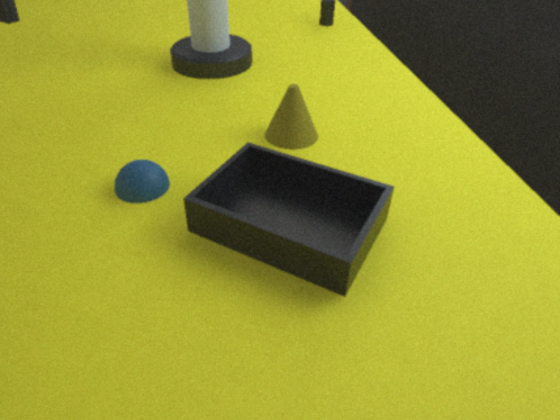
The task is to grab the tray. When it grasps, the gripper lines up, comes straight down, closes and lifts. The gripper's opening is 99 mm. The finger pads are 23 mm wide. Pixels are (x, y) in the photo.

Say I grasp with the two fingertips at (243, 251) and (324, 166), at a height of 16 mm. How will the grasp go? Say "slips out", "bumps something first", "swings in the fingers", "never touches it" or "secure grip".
secure grip
